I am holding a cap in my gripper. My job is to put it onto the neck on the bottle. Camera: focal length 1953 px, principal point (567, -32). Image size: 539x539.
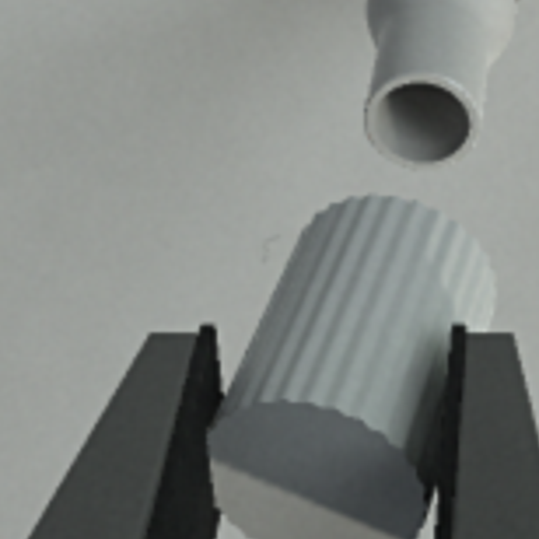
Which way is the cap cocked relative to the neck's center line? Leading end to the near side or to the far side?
near side

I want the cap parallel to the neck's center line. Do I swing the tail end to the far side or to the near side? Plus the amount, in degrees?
near side, 4.9 deg

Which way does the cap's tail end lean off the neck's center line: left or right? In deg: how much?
left, 8.4 deg

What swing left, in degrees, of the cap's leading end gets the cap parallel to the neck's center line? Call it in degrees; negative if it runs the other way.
8.4

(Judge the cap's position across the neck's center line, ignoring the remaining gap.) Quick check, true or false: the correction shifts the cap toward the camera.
True
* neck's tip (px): (421, 123)
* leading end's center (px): (395, 276)
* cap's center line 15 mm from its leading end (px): (345, 404)
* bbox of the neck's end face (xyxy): [363, 73, 480, 171]
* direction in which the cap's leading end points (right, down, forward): [0.19, -0.53, 0.83]
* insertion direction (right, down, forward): [0.03, -0.48, 0.87]

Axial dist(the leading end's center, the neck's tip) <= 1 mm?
no
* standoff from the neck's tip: 1.86 cm
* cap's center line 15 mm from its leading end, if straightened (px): (375, 398)
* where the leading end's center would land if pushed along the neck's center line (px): (416, 150)
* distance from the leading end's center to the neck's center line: 0.30 cm
